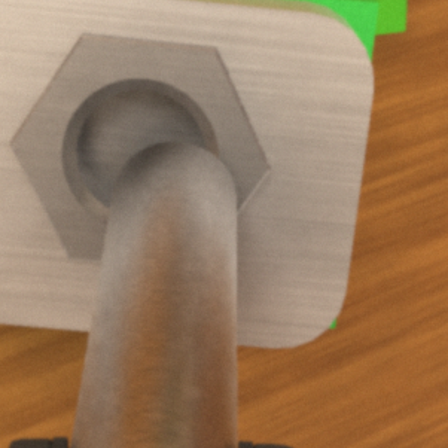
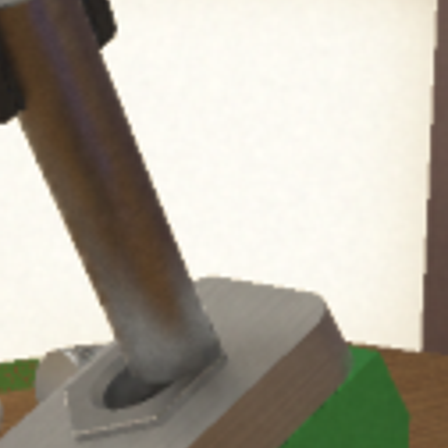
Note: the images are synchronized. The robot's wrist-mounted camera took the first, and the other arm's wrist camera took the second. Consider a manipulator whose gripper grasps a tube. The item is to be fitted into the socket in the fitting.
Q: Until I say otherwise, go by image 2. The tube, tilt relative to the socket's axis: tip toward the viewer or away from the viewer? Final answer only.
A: Away
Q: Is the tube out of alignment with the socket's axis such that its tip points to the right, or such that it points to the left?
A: Left
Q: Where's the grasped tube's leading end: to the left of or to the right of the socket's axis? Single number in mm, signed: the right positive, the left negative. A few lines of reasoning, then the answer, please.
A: Tip at [171, 351], socket at [141, 372]
Gap along the axis ≈ 2.0 mm
Pushed straight in, it lands at [175, 358]
Its miss has a component of 36.2 px to the right
Scale that way ≈ 4.85 px/mm
Offset = 36.2 / 4.85 = 7.5 mm
=> 7.5
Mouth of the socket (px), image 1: [140, 157]
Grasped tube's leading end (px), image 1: [174, 199]
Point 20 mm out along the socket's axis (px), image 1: [132, 190]
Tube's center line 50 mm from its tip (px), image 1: [160, 378]
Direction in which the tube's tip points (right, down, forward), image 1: [-0.01, -0.56, 0.83]
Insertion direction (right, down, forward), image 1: [-0.02, -0.38, 0.92]
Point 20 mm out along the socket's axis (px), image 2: [96, 296]
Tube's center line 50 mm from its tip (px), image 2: [88, 154]
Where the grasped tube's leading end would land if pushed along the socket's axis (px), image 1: [175, 195]
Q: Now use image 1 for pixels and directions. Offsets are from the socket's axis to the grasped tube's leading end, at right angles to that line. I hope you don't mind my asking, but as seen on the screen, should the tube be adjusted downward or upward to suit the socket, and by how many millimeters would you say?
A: Upward, 5.9 mm
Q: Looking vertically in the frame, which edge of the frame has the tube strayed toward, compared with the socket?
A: The bottom edge
